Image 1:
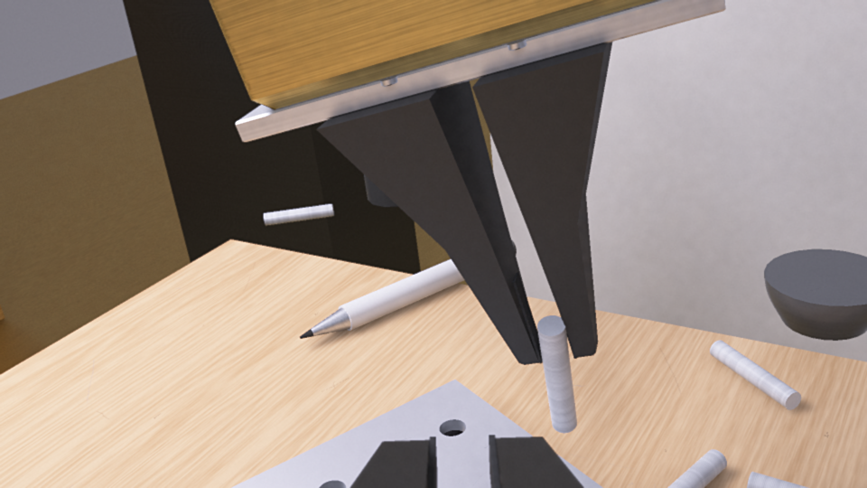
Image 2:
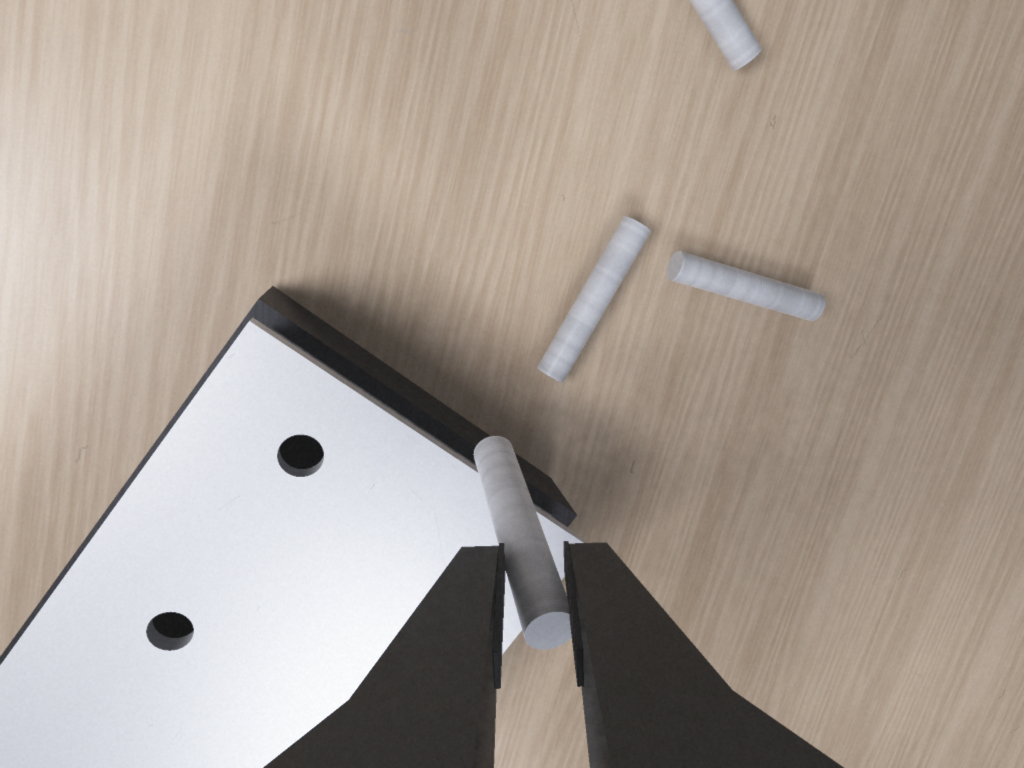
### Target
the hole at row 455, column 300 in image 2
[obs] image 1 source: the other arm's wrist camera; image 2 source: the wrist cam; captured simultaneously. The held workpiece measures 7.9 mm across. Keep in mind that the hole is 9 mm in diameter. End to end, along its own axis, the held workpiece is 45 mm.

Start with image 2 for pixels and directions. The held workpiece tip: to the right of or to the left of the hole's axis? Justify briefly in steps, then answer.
Leading end at (493, 452), hole at (300, 455)
Gap along the axis ≈ 6.5 mm
Pushed straight in, it lands at (487, 441)
Its miss has a component of 186.6 px to the right
Scale that way ≈ 4.99 px/mm
Offset = 186.6 / 4.99 = 37.4 mm
Final answer: Right
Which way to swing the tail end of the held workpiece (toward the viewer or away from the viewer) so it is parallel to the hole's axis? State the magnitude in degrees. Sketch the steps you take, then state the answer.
Leading end at (493, 452)
30 mm back along its center line: (527, 559)
If it were straight, that would be at (527, 516)
The difference has a component of 46.0 px away from the viewer
At about 5.6 px/mm, that's 46.0 / 5.6 = 8.2 mm
Its tail end leans asin(8.2 / 30) = 16° that way, so its leading end points toward the viewer
Final answer: 16° toward
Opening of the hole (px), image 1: (452, 427)
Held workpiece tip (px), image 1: (564, 422)
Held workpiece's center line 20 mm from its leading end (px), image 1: (559, 381)
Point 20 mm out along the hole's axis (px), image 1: (446, 377)
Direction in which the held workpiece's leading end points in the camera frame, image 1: [0.18, 0.74, 0.64]
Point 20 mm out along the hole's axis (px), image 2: (291, 496)
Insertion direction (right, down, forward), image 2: [-0.21, -0.25, 0.95]
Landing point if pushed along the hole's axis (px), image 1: (565, 439)
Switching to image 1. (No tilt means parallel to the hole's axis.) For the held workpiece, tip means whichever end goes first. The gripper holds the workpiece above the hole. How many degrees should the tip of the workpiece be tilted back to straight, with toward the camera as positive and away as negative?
+15°
